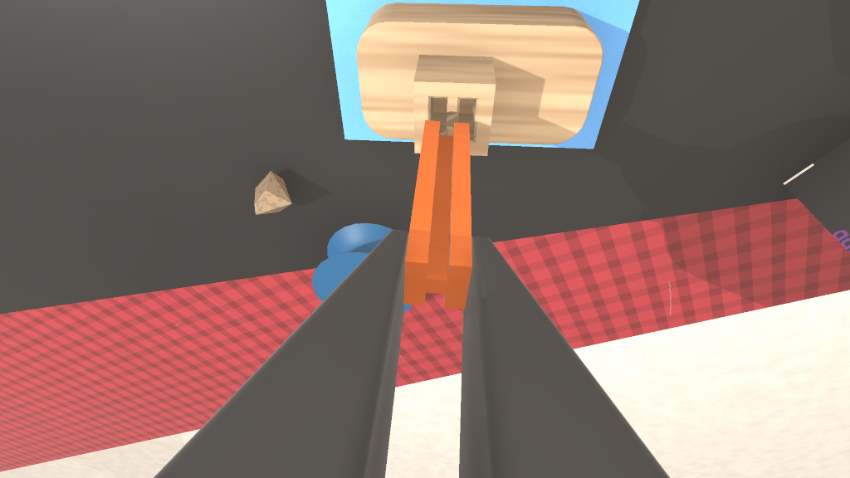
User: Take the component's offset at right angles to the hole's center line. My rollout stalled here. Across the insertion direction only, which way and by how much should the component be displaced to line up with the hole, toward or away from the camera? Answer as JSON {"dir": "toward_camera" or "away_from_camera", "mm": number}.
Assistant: {"dir": "toward_camera", "mm": 5}
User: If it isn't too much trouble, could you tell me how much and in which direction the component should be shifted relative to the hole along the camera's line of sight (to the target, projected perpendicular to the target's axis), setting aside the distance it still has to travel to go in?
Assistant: 5 mm toward the camera
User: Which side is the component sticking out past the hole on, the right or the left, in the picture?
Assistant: left
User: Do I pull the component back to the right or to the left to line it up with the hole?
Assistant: right
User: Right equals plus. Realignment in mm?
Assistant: 2 mm
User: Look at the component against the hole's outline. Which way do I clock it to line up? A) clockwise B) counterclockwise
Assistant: B
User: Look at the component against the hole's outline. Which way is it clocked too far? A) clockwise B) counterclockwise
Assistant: A
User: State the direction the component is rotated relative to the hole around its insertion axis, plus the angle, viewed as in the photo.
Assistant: clockwise, 2°
